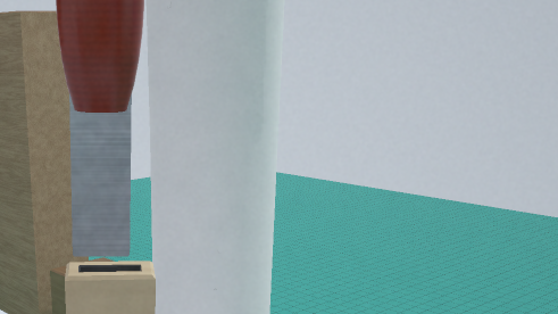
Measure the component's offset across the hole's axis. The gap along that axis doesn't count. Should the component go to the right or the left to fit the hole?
It should go to the right.

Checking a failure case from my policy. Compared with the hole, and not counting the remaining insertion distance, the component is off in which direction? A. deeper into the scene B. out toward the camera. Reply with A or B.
B

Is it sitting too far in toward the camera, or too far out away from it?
Too far in toward the camera
